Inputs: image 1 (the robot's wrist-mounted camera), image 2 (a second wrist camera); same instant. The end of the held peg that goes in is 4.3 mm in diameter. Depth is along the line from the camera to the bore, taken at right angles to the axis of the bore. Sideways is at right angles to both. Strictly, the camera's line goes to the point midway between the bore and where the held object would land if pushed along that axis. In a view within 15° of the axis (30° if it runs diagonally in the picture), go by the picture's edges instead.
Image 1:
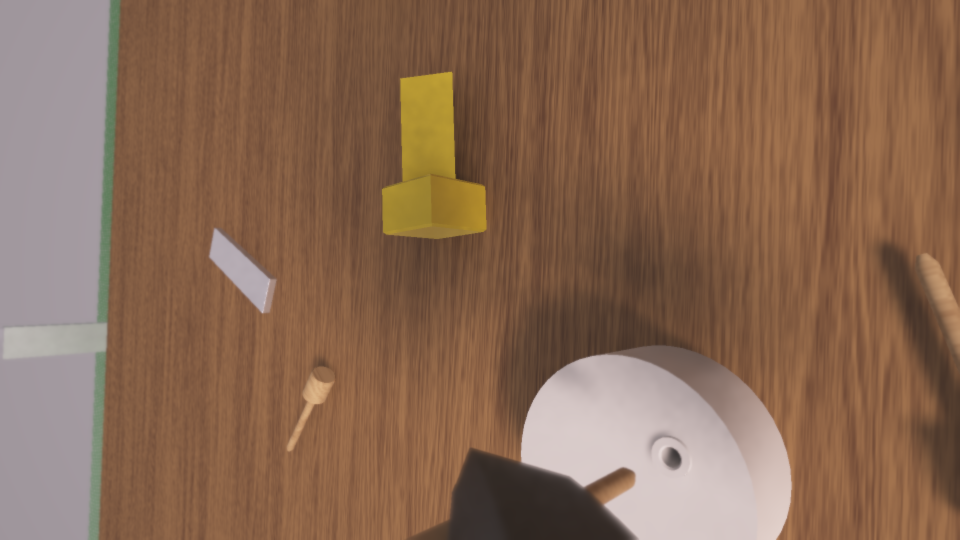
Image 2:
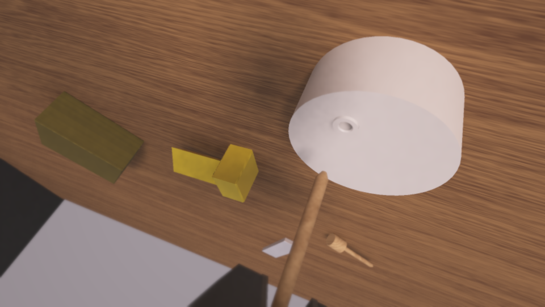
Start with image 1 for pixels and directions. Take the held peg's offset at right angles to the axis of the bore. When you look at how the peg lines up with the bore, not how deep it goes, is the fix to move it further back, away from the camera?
Yes

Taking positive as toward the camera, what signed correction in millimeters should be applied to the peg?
-2.0 mm

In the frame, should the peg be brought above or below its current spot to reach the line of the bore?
Below

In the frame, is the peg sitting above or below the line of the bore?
Above

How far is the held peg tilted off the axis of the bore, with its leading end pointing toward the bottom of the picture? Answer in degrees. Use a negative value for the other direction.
0

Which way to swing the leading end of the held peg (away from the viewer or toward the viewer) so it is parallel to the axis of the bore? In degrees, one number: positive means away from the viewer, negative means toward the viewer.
0

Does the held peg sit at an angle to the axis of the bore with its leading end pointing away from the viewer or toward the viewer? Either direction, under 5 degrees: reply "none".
none

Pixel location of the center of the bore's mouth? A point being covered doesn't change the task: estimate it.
(670,457)

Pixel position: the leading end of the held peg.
(631,474)

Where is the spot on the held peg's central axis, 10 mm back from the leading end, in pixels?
(607,488)

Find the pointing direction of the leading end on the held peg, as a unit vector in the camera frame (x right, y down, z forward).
[0.68, 0.03, 0.74]

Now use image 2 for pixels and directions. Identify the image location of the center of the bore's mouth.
(345,127)

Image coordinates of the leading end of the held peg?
(324,172)

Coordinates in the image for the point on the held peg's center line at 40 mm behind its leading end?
(282,297)

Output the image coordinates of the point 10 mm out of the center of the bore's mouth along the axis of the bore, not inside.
(338,148)

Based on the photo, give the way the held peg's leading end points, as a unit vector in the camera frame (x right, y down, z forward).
[0.36, -0.79, 0.50]

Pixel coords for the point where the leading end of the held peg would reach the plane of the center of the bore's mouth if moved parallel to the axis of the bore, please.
(340,124)

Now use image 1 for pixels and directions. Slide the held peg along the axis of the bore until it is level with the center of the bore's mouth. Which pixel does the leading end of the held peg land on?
(674,450)

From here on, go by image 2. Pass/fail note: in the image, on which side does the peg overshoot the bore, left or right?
Left

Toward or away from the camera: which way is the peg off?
Toward the camera

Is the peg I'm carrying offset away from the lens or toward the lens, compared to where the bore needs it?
It's offset toward the lens.
